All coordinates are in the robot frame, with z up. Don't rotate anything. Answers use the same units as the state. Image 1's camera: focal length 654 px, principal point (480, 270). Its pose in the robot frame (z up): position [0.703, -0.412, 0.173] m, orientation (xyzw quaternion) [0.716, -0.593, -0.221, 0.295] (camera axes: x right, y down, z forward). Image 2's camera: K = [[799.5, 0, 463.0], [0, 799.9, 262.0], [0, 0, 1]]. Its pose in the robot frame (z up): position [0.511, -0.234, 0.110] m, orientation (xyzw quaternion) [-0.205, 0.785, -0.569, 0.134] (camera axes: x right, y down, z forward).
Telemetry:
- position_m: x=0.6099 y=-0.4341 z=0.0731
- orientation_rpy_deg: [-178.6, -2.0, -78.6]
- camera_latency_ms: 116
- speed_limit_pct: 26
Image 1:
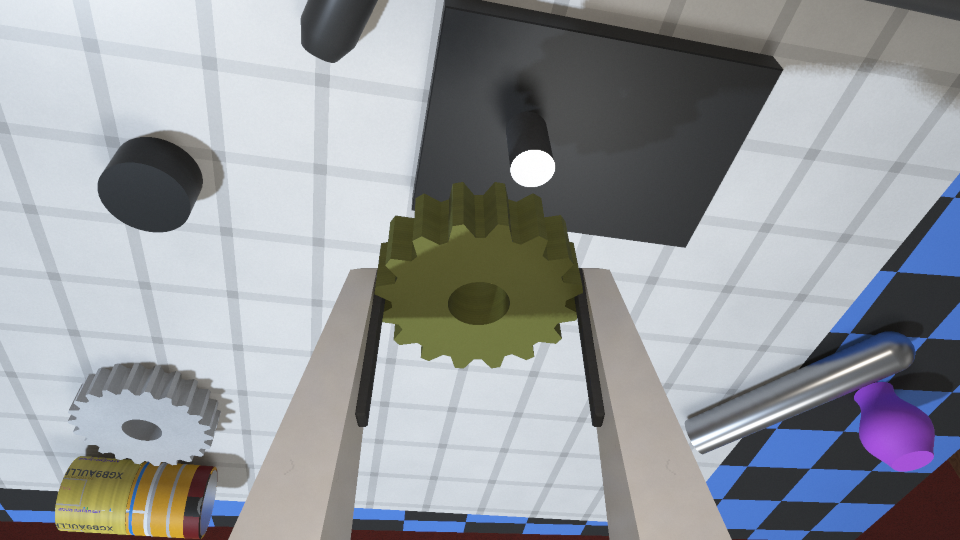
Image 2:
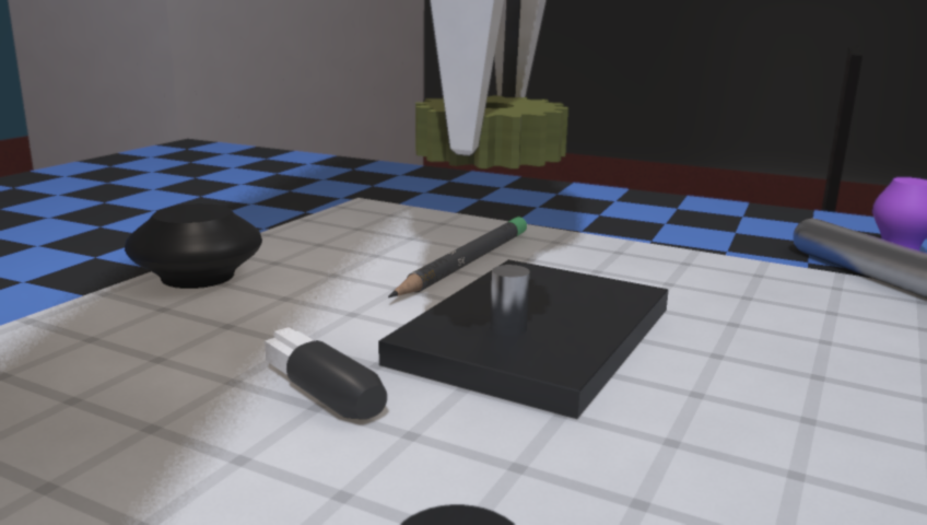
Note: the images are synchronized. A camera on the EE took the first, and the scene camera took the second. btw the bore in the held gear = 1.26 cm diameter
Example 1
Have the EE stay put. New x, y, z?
x=0.6099 y=-0.4341 z=0.0731

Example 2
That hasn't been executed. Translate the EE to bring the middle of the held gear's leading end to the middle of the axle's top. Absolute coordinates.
x=0.6093 y=-0.4505 z=0.0332
